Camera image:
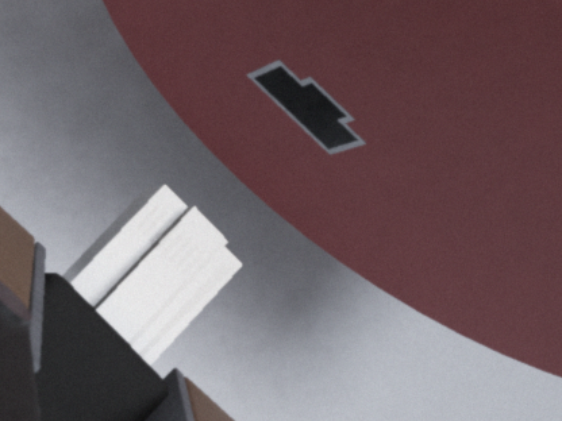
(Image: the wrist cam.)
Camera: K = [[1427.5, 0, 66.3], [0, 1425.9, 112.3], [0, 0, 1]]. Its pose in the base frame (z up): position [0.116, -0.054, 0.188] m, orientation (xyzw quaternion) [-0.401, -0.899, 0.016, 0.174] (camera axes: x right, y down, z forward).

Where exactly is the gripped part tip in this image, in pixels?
(194, 224)
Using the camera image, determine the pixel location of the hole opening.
(305, 108)
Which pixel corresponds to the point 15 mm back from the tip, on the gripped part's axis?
(97, 327)
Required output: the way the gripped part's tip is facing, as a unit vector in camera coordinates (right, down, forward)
[0.68, -0.69, 0.25]
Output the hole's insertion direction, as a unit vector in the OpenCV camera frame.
[0.62, -0.72, 0.33]
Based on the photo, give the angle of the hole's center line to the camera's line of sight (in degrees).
65
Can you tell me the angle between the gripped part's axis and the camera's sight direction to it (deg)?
75
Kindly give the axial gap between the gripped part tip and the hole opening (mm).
19.8
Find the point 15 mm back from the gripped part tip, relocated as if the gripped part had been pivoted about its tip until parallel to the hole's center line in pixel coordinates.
(107, 334)
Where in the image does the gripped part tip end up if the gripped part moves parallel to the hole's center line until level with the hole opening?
(301, 89)
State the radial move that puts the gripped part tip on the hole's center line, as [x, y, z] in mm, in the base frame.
[0.0, 2.3, -2.6]
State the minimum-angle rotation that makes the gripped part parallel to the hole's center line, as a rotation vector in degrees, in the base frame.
[0, -5, 3]
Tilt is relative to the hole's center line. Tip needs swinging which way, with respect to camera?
Away from the camera.
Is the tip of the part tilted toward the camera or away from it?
toward
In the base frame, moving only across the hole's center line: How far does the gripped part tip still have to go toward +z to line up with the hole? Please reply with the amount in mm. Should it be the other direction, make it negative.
-2.6
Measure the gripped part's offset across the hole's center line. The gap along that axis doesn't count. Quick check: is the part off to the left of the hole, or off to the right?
It's off to the left.
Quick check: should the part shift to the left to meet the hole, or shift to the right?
It should shift to the right.
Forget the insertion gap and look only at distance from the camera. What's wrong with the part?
Too close to the camera.
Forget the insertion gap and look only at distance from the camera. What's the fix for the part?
Move it away from the camera.
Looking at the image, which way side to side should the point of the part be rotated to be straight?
Left
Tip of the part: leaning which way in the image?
Right
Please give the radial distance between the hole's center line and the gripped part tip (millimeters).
3.5
